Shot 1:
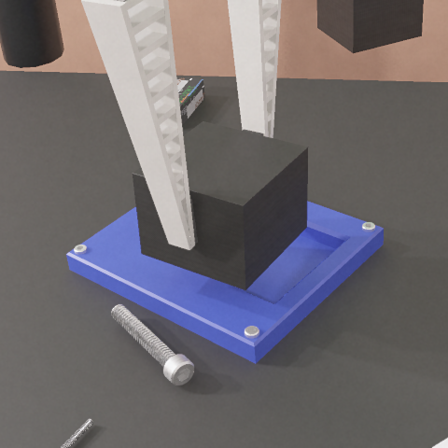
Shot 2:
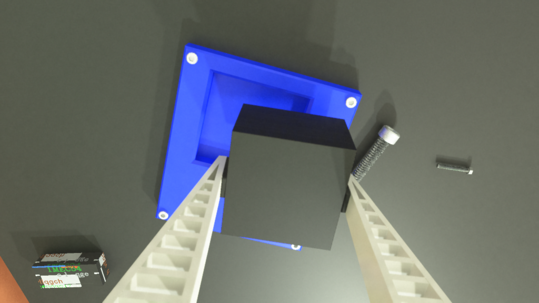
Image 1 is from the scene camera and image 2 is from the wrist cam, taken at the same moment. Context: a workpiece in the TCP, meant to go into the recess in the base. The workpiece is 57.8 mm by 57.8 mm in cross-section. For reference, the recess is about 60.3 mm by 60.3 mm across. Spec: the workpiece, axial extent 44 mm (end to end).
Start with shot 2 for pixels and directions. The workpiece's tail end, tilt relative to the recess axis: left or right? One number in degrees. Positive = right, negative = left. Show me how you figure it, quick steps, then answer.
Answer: Leading end at (285, 157)
30 mm back along its center line: (284, 180)
If it were straight, that would be at (287, 182)
The difference has a component of 2.2 px left
At about 1.91 px/mm, that's 2.2 / 1.91 = 1.2 mm
Its tail end leans asin(1.2 / 30) = 2° that way, so its leading end points right
So: -2
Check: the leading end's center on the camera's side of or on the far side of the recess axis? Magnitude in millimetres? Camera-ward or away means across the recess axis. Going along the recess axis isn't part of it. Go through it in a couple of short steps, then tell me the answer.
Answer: Shot 2: leading end at (285, 157), recess at (250, 131)
Shot 1: leading end at (225, 240), recess at (261, 247)
Let g be the gap along the axis, d the offset away from shot 2's camera, and s the offset to the right in shot 2
s ≈ 22.6 mm
In shot 2 it looks 11.1 mm out along the axis: 0.39 g + 0.92 d - 0.12 s = 11.1
In shot 1 it looks 4.5 mm out along the axis: 0.81 g + 0.27 d - 0.52 s = 4.5
Solving: g = 17.5 mm, d = 7.6 mm
So: 7.6 mm to the far side
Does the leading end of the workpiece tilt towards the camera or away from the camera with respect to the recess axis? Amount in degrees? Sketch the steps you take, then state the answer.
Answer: If it were straight, the workpiece would be seen about 26° from end-on
It's seen about 25° from end-on
Its tail end leans 26 - 25 = 1° towards the camera, so its leading end points away from the camera
So: 1 degree away
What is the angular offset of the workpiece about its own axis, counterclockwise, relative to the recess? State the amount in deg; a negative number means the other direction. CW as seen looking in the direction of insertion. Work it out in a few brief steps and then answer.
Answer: Across its leading end, its midline runs from (237, 149) to (333, 164)
Matched to the recess, that would run from (238, 144) to (331, 169)
So it's rolled about 7° counterclockwise
So: 7
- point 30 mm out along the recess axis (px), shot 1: (257, 198)
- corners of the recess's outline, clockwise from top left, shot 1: (177, 258), (250, 202), (345, 237), (273, 301)
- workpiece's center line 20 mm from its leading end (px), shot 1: (223, 205)
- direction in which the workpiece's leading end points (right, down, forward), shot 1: [0.07, 0.84, 0.54]
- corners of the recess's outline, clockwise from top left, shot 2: (212, 73), (310, 100), (282, 183), (194, 161)
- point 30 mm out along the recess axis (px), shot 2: (246, 152)
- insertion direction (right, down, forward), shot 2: [0.01, -0.43, 0.90]
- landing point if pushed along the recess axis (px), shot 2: (285, 144)
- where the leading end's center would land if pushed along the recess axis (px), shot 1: (227, 270)
